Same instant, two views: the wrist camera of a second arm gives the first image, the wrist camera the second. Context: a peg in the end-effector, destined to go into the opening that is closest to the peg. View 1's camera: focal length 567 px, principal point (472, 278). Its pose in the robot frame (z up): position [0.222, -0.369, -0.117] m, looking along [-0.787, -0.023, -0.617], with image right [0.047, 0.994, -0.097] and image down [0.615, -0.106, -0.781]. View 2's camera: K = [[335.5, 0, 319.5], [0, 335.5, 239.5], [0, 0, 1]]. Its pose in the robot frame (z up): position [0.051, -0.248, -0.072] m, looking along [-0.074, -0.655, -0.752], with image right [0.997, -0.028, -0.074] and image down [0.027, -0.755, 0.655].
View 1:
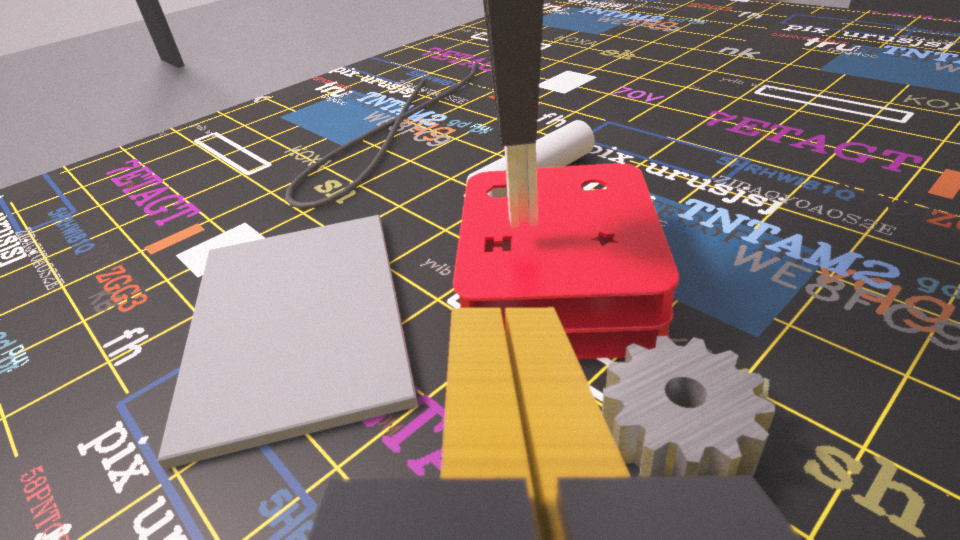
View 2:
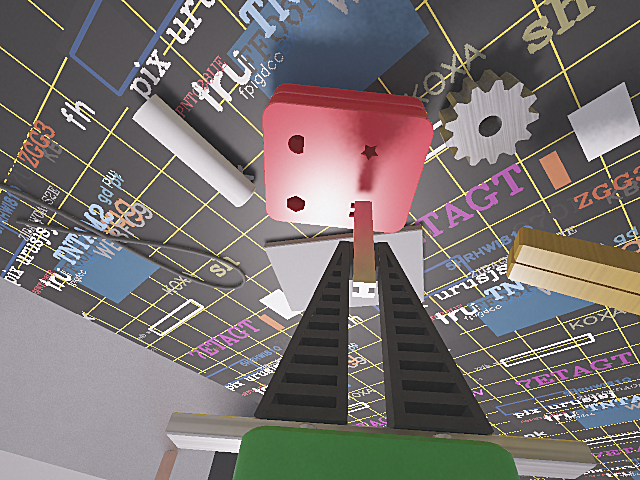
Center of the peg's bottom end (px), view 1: (523, 219)
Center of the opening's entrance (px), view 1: (498, 243)
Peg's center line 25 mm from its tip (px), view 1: (520, 151)
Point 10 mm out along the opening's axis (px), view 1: (496, 219)
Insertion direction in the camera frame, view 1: [0.10, 0.78, 0.62]
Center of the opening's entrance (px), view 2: (358, 210)
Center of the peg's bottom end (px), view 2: (362, 207)
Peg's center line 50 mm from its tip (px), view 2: (363, 275)
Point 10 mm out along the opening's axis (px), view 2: (358, 221)
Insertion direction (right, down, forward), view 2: [0.07, -0.66, 0.75]
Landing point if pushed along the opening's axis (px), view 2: (362, 197)
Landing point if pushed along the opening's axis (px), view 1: (524, 243)

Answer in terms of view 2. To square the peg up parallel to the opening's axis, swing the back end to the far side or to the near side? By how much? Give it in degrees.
0°

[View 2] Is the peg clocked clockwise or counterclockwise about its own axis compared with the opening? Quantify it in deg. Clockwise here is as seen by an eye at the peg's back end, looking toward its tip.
Counterclockwise, 6°

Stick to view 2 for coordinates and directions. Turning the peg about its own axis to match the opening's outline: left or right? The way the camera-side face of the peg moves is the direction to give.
Right

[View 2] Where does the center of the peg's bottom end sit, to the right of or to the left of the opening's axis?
Right

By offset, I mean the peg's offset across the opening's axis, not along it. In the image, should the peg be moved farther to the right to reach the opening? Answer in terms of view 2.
No

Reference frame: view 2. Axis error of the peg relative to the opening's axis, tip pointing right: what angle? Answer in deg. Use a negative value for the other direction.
1

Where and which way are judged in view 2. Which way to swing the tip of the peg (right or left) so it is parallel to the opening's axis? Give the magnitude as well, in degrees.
Left, 1°

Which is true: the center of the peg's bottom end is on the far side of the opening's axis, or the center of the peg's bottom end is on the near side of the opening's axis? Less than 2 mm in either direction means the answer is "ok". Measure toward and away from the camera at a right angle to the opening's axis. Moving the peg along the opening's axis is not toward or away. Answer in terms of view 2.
Near side

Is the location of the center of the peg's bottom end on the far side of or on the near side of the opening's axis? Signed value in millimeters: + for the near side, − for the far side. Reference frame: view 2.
9
